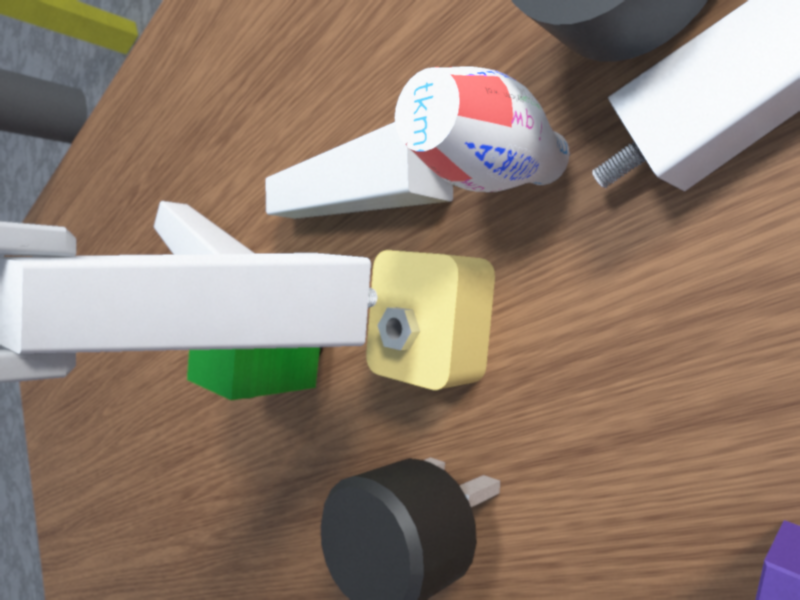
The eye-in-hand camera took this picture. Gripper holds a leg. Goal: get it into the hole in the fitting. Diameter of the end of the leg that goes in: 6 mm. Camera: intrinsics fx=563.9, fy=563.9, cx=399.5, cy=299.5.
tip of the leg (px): (370, 297)
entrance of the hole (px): (393, 328)
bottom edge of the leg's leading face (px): (370, 307)
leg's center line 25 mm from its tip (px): (306, 298)
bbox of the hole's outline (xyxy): [385, 317, 402, 339]
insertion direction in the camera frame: [0.66, 0.00, 0.75]
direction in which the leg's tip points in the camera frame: [0.64, -0.01, 0.77]
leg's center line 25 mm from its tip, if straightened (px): (305, 297)
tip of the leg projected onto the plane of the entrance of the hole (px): (393, 297)

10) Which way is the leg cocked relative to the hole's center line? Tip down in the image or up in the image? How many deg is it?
up, 1°

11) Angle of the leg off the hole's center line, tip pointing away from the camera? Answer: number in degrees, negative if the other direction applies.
1

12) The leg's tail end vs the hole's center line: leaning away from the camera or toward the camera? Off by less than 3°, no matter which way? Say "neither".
neither
